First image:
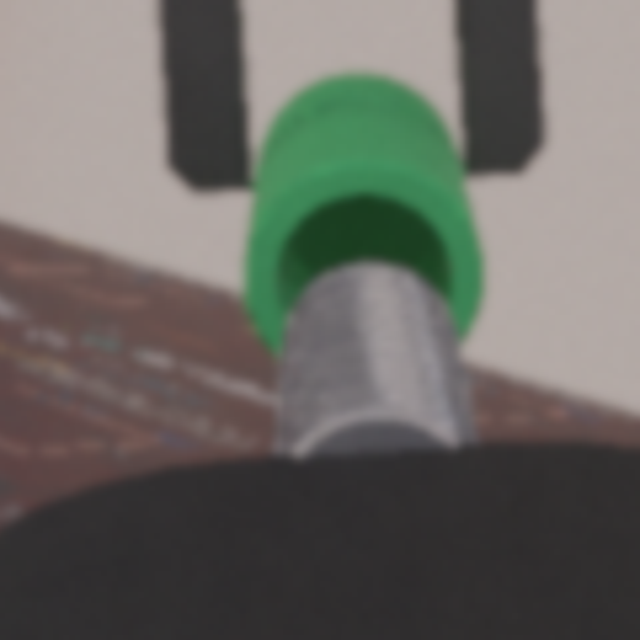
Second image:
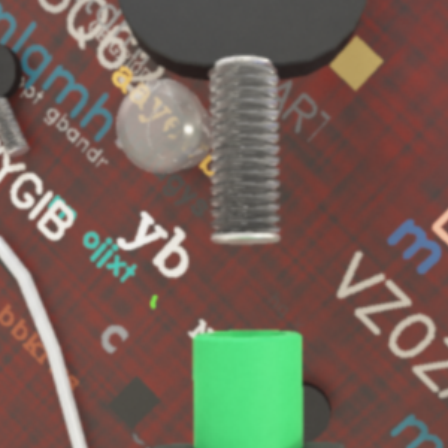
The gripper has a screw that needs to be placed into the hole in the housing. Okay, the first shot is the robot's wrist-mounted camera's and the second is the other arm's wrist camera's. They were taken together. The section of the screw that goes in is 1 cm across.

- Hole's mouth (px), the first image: [364, 279]
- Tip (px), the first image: [369, 346]
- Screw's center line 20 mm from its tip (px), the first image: [378, 479]
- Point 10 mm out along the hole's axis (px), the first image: [367, 328]
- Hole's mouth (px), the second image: [247, 334]
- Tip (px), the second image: [245, 241]
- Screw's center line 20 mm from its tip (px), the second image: [244, 98]
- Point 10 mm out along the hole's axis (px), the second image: [246, 262]
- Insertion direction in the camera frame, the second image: [0.01, 1.00, -0.01]
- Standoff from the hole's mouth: 12.9 mm
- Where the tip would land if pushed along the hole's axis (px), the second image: [246, 334]
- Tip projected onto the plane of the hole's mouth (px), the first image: [365, 281]
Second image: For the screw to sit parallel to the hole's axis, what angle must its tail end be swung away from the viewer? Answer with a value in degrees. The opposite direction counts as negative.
0
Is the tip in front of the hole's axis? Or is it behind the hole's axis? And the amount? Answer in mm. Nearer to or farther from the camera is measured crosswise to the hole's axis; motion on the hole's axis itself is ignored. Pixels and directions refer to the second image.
Behind, 0.1 mm
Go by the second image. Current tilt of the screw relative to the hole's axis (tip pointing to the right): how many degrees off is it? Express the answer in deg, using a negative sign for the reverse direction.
0
